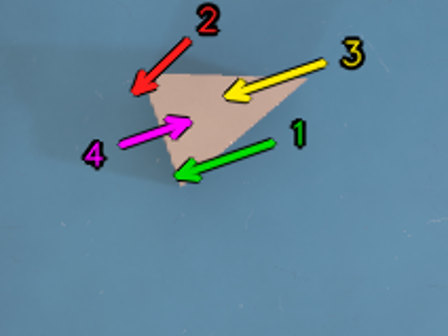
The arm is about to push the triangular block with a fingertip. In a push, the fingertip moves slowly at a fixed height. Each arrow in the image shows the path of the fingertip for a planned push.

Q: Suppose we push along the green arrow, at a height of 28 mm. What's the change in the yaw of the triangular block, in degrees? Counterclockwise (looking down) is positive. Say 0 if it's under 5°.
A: -14
